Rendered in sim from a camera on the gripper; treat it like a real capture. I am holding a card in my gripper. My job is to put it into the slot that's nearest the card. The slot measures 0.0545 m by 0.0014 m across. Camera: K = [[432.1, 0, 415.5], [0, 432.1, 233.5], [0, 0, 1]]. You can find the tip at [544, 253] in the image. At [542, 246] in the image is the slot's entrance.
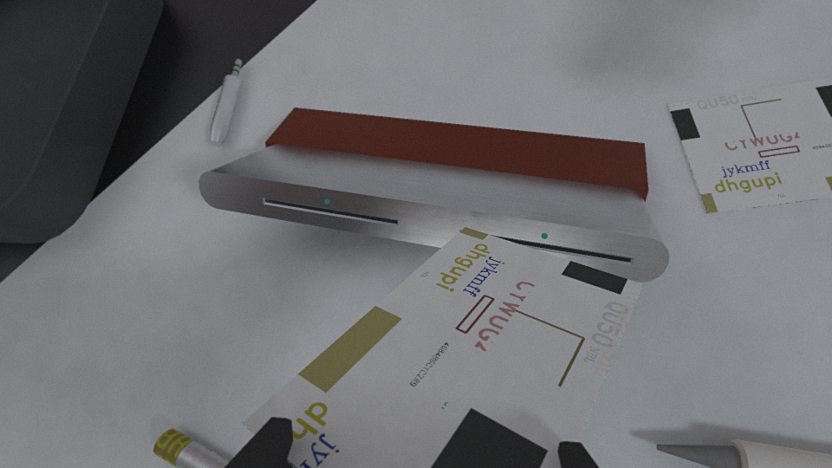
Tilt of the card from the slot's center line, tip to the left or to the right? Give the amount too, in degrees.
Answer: Right, 19°
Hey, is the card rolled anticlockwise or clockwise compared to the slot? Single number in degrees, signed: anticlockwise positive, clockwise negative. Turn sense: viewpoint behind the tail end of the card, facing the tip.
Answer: +1
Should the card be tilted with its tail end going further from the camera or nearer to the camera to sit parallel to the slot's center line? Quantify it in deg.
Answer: Nearer, 6°
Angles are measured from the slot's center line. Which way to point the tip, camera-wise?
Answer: Away from the camera.
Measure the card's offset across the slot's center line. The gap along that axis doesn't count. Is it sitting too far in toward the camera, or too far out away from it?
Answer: Too far in toward the camera
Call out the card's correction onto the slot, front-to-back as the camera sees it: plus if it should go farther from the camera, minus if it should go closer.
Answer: +5 mm
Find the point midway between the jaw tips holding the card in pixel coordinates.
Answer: [422, 451]
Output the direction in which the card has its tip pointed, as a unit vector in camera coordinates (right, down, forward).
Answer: [0.58, -0.45, 0.68]
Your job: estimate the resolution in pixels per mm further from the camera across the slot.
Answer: 2.7
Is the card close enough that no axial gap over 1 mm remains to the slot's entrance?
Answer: No
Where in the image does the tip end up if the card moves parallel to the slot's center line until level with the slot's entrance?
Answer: [546, 233]
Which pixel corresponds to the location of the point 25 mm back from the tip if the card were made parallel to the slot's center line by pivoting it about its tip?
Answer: [541, 298]
